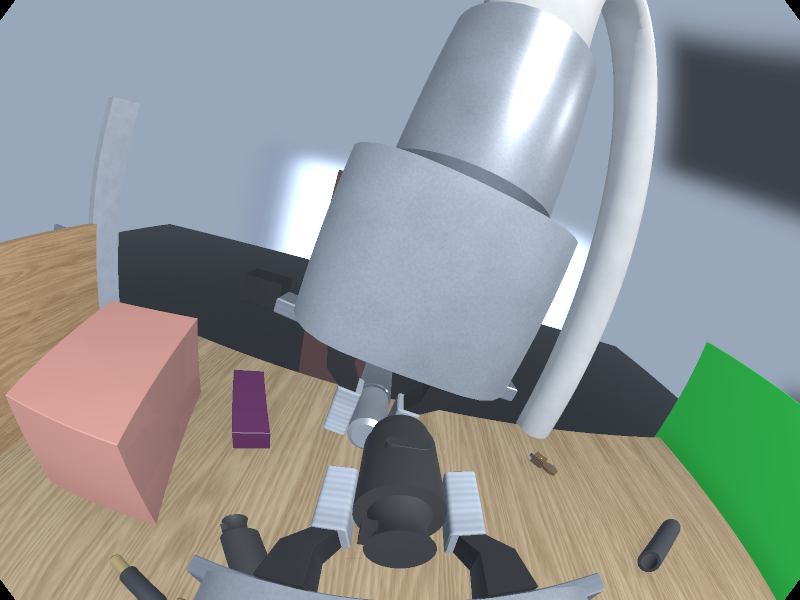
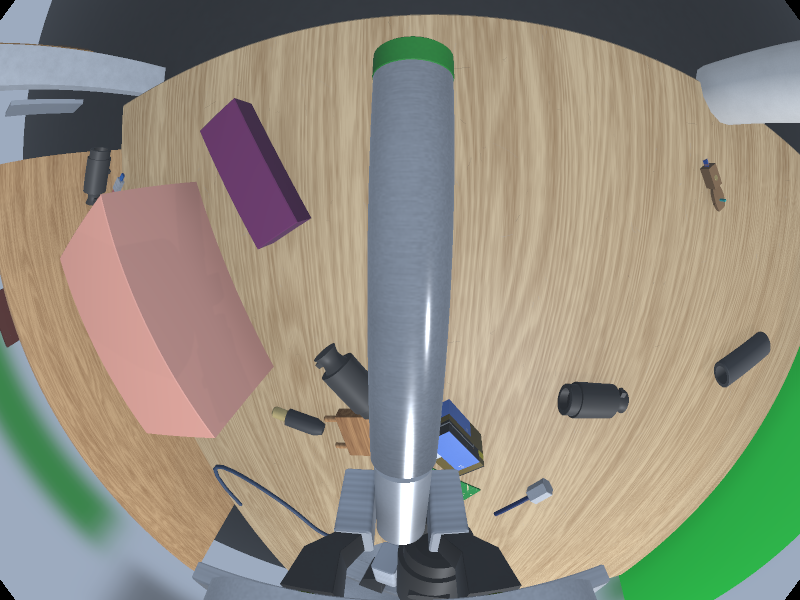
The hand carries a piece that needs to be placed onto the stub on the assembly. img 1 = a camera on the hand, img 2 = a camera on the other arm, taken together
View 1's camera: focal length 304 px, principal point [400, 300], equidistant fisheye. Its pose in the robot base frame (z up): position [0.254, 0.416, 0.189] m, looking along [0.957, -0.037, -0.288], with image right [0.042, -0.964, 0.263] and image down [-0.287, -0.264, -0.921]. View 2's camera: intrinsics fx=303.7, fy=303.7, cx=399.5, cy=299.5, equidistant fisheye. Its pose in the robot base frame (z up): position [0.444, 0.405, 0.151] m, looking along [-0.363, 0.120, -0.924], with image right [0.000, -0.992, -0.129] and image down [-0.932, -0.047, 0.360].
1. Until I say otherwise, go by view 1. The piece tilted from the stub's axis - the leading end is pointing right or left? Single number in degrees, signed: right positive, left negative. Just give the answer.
0
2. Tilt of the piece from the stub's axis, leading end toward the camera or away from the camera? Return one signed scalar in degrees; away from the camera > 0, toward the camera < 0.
0
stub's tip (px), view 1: [365, 436]
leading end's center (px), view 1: [399, 438]
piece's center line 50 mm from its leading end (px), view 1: [399, 538]
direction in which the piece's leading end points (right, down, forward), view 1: [0.00, -0.13, 0.99]
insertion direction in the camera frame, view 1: [0.00, -0.13, 0.99]
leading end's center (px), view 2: [439, 539]
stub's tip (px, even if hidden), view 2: [400, 529]
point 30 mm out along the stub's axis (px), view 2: [398, 567]
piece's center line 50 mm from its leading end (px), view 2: [427, 594]
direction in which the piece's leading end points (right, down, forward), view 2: [0.02, -0.98, -0.21]
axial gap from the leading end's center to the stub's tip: 0.2 mm
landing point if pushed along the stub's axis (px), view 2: [439, 539]
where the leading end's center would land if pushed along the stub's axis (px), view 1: [399, 438]
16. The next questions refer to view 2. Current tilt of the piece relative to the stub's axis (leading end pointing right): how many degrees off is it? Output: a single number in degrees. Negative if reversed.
0
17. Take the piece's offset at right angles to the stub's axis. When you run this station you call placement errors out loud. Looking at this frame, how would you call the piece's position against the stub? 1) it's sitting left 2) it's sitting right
2
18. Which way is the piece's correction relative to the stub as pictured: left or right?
Left
